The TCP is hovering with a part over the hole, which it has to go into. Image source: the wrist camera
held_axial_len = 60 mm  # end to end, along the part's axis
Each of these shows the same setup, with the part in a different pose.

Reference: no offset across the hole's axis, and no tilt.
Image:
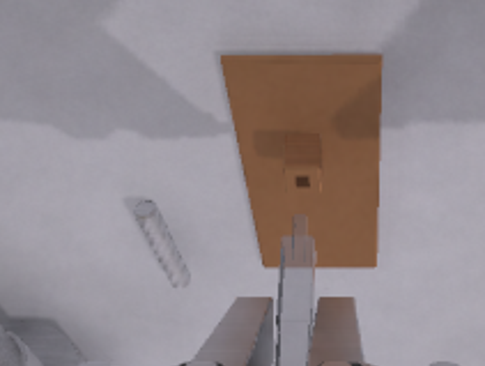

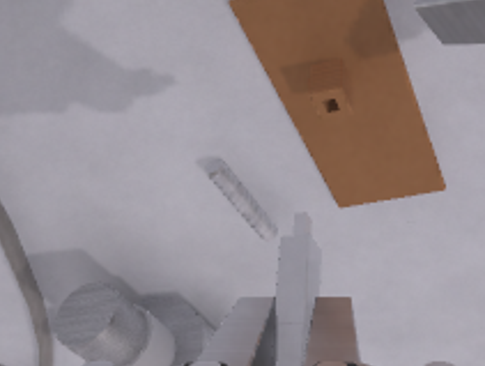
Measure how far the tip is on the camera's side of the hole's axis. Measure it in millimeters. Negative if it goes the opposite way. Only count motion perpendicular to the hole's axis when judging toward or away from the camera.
-1.2

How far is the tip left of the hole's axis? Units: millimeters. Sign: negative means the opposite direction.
5.0

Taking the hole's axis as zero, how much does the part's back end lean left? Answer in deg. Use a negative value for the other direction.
1

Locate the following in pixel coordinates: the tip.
(303,216)

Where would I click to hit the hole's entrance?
(331,105)
